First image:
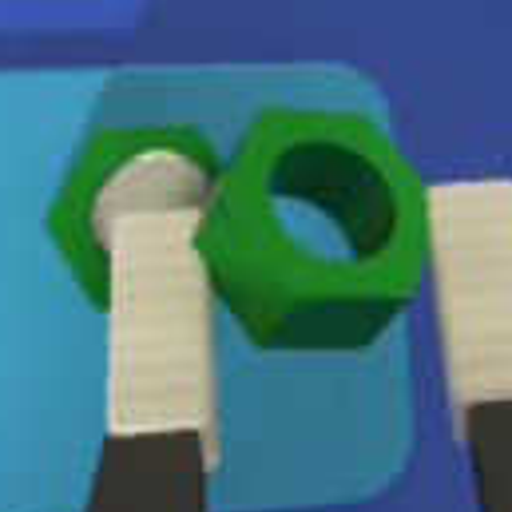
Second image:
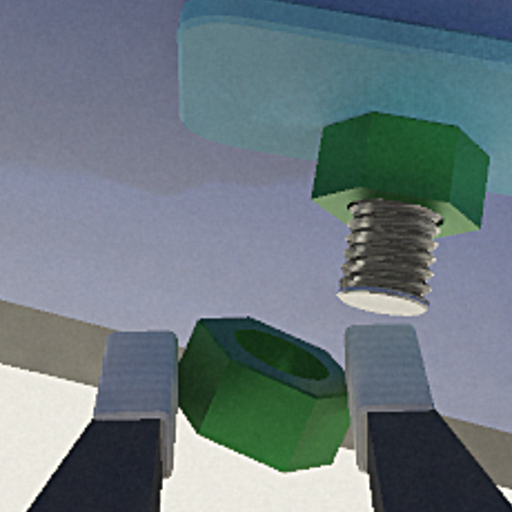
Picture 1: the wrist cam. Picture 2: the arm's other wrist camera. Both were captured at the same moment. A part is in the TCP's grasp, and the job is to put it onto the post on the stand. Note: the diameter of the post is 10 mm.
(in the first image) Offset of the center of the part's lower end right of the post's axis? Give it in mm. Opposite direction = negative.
9.8
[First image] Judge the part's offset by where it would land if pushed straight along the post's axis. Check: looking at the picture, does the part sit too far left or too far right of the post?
Too far right
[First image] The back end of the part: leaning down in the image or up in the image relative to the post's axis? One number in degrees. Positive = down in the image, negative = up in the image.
-28
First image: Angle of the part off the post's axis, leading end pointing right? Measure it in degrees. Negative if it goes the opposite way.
-12
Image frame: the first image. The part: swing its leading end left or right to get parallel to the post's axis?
Right
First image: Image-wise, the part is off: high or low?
Low
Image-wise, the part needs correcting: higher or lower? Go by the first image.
Higher
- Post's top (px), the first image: (160, 210)
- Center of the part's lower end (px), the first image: (293, 255)
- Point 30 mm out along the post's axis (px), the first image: (206, 186)
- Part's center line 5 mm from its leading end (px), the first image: (316, 222)
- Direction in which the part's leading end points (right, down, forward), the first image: [-0.36, 0.66, 0.66]
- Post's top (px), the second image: (382, 304)
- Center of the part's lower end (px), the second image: (281, 354)
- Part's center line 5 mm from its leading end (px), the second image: (262, 397)
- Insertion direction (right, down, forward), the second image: [0.17, -0.93, 0.33]
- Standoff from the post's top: 7.8 mm
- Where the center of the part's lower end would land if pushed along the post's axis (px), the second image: (294, 279)
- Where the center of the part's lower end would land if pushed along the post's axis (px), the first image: (276, 257)
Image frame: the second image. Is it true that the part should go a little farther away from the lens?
Yes
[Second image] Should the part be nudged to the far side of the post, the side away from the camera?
Yes
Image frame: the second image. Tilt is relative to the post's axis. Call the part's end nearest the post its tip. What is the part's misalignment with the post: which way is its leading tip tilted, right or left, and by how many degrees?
Right, 14 degrees
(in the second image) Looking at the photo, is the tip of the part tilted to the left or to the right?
To the right.
